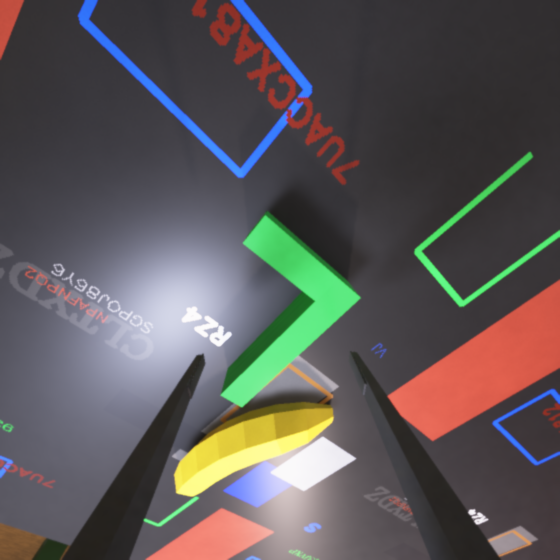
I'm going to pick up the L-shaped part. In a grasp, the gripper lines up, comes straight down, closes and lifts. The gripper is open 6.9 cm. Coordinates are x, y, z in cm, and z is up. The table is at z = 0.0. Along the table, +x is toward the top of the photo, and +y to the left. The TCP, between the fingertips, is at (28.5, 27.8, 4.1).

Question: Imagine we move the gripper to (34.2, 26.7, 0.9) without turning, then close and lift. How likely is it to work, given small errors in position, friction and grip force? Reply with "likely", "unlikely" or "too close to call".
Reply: too close to call

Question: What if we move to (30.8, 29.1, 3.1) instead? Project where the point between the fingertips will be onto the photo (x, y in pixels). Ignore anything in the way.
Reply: (249, 305)
